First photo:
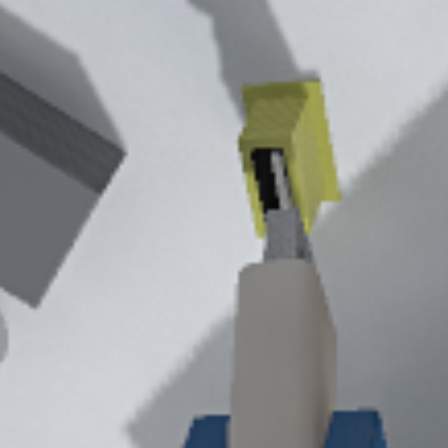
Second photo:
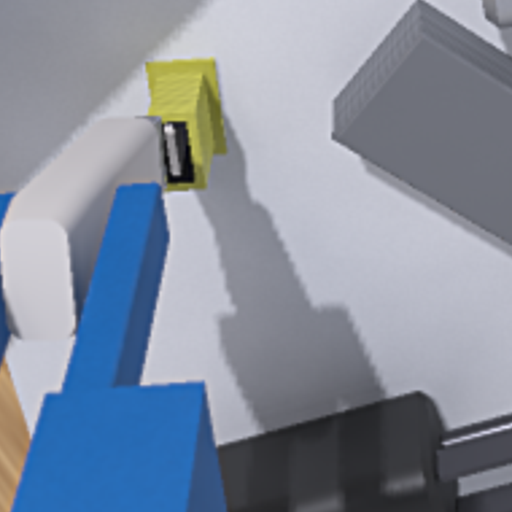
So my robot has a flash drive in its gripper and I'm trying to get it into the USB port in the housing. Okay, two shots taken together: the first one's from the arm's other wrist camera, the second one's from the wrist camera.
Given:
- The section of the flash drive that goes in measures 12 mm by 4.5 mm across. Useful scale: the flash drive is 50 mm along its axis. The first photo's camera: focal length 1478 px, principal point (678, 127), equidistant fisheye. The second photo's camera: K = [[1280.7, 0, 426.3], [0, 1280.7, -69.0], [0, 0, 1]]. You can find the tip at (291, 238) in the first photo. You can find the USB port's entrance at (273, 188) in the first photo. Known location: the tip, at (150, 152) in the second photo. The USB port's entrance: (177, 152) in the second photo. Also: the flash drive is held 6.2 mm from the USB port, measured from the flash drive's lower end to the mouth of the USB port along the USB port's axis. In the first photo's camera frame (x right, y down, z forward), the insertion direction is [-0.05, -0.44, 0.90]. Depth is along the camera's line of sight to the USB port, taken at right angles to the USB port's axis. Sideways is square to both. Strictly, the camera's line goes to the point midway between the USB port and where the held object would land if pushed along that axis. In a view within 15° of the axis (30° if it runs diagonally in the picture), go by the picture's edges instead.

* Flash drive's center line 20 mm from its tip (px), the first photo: (287, 353)
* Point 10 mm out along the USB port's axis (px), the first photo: (259, 224)
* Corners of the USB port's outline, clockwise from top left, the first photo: (249, 149), (282, 147), (298, 225), (265, 227)
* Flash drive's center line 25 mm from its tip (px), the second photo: (101, 207)
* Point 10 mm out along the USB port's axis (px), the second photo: (169, 189)
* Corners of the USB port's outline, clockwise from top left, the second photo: (157, 122), (186, 120), (196, 182), (167, 184)
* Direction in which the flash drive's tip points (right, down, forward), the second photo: [0.06, -0.14, 0.99]
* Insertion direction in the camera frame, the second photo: [-0.05, -0.41, 0.91]
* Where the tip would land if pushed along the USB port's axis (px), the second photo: (155, 130)
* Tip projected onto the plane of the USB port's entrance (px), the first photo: (299, 216)
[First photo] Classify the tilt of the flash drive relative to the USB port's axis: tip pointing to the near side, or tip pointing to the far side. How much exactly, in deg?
13° to the near side
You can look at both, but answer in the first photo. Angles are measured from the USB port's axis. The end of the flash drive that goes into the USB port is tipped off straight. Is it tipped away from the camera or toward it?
toward
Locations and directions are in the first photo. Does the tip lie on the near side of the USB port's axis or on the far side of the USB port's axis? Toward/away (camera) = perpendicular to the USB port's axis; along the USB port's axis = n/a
Far side
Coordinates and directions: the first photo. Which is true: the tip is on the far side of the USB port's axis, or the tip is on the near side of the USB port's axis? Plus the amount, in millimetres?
2.7 mm to the far side
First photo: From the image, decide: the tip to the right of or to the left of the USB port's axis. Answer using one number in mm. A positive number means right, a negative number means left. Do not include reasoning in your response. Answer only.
+4.7
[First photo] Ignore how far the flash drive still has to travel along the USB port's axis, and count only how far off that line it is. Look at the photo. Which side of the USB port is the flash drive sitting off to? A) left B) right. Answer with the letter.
B
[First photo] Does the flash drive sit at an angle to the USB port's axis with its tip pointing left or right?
Left
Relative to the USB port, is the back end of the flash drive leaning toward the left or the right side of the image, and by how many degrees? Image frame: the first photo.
Toward the right side, 12 degrees
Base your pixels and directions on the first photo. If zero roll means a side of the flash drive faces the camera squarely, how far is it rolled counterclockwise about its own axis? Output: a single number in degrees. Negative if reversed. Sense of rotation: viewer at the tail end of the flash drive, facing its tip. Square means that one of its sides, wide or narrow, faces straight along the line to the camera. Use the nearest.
+14
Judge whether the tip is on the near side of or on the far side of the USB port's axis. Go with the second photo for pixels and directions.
Near side
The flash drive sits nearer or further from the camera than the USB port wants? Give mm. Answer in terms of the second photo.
Nearer, 3.4 mm.
